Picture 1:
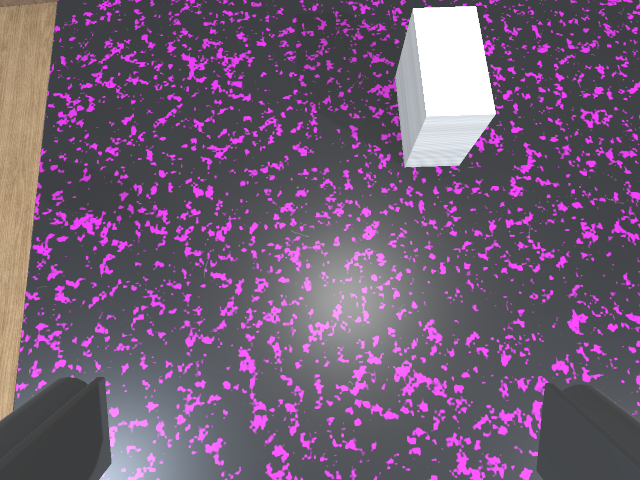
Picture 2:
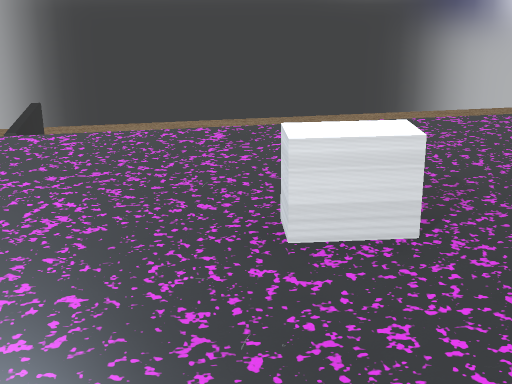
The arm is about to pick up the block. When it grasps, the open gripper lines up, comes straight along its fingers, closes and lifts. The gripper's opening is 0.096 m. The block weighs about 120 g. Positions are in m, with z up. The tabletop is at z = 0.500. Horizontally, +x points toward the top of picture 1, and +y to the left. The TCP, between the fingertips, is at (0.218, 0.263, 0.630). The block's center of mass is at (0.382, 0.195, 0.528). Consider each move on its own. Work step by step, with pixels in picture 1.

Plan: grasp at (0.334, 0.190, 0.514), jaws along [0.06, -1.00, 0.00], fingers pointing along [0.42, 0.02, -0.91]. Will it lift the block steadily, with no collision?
Open fingertips: (365, 180) and (527, 172)
Their height above the table: 0.014 m
Way in: clear.
Between the pads: nothing. They close 0.004 m to the side of it.
Answer: No

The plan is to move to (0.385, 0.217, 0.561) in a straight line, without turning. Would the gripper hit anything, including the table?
Path of the gripper's tip: (322, 423) to (411, 46)
Height above the table: 0.130 m to 0.061 m
Nothing is in the way.
Answer: No
